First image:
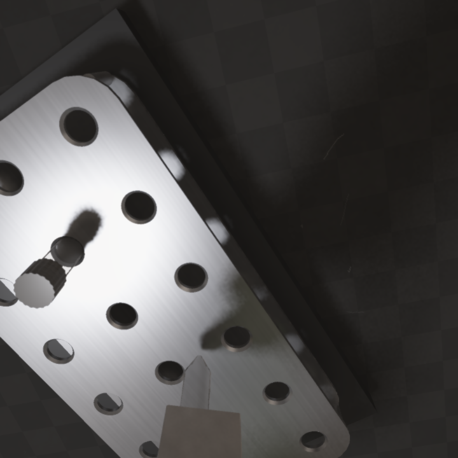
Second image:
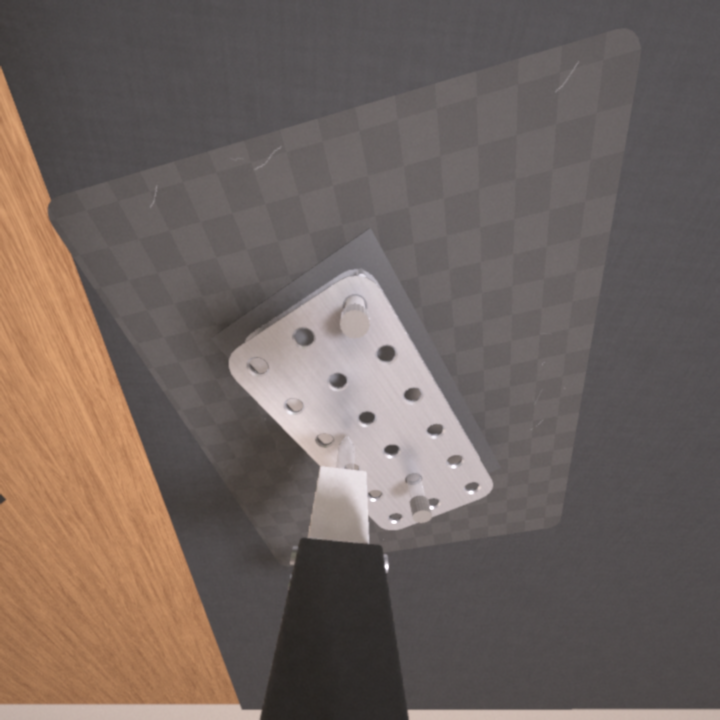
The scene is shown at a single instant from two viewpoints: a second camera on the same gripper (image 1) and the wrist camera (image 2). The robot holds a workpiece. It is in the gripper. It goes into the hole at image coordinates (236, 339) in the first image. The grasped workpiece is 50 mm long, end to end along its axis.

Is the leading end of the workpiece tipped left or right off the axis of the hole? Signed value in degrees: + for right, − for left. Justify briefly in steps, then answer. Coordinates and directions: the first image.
Leading end at (199, 357)
20 mm back along its center line: (195, 396)
If it were straight, that would be at (194, 395)
The difference has a component of 1.0 px right
At about 2.85 px/mm, that's 1.0 / 2.85 = 0.4 mm
Its rear end leans asin(0.4 / 20) = 1° that way, so its leading end points left
So: -1
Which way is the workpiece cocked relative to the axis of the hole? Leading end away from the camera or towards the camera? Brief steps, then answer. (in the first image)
If it were straight, the workpiece would be seen about 39° from end-on
It's seen about 41° from end-on
Its rear end leans 41 - 39 = 2° away from the camera, so its leading end points towards the camera
So: towards
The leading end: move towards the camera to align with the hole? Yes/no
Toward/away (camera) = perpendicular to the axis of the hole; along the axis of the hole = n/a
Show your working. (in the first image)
The first image: leading end at (199, 357), hole at (236, 339)
The second image: leading end at (346, 437), hole at (324, 440)
Let g be the gap along the axis, d the offset away from the first image's camera, and s the offset to the right in the first image
s ≈ -14.4 mm
In the first image it looks 7.1 mm out along the axis: 0.6 g + 0.8 d + 0.06 s = 7.1
In the second image it looks -3.1 mm out along the axis: 0.69 g - 0.72 d + 0.07 s = -3.1
Solving: g = 4.1 mm, d = 6.9 mm
So: yes
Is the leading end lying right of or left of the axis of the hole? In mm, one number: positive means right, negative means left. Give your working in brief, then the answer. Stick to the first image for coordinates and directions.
Leading end at (199, 357), hole at (236, 339)
Gap along the axis ≈ 4.1 mm
Pushed straight in, it lands at (200, 350)
Its miss has a component of 35.9 px left
Scale that way ≈ 2.5 px/mm
Offset = 35.9 / 2.5 = 14.4 mm
So: -14.4
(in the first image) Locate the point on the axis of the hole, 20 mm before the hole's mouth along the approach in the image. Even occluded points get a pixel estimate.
(236, 374)
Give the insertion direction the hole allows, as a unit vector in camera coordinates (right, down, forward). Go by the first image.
[0.01, -0.39, 0.92]
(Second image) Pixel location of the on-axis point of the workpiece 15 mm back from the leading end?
(345, 455)
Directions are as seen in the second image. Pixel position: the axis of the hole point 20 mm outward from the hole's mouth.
(321, 464)
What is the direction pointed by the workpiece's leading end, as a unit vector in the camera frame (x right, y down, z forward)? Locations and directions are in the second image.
[0.00, -0.42, 0.91]
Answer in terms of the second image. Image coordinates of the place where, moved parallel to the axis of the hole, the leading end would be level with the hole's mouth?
(347, 433)
